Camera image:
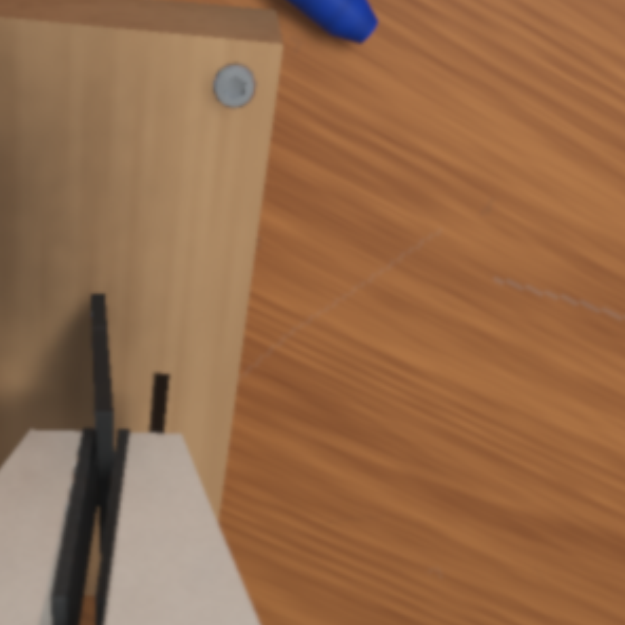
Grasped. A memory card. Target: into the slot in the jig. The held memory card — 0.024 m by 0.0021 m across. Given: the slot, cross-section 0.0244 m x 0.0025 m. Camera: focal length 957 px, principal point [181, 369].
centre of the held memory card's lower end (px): [99, 365]
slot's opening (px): [156, 438]
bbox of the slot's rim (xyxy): [143, 372, 169, 498]
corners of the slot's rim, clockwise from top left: [153, 372], [169, 373], [158, 498], [143, 497]
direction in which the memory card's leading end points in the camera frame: [-0.10, -0.50, 0.86]
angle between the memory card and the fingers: 7°
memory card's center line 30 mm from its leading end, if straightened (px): [72, 491]
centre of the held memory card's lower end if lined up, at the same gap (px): [155, 440]
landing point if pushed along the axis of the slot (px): [100, 363]
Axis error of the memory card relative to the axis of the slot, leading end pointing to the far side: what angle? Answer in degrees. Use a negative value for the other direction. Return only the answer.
+3
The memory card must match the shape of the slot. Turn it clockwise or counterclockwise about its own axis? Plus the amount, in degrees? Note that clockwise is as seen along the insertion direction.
clockwise, 4°
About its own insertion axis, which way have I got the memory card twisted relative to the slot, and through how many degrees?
Counterclockwise, through 4 degrees.
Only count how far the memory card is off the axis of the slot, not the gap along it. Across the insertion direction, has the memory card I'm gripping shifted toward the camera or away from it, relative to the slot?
It has shifted toward the camera.
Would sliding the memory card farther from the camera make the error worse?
No
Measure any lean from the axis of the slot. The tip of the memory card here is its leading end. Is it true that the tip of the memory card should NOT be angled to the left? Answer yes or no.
yes
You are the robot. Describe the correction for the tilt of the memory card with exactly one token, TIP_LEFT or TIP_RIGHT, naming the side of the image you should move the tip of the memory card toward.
TIP_RIGHT
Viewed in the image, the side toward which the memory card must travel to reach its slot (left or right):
Right
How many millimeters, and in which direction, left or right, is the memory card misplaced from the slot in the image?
10.3 mm, left
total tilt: 8°
